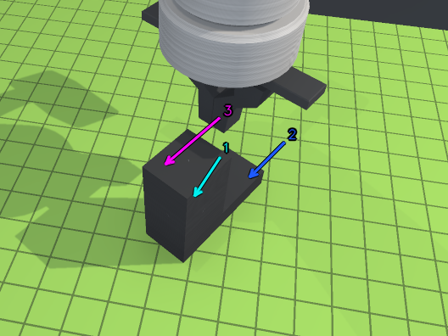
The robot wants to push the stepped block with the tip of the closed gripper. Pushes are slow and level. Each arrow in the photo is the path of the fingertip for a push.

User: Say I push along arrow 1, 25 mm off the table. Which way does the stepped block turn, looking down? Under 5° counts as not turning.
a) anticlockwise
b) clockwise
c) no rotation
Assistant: c
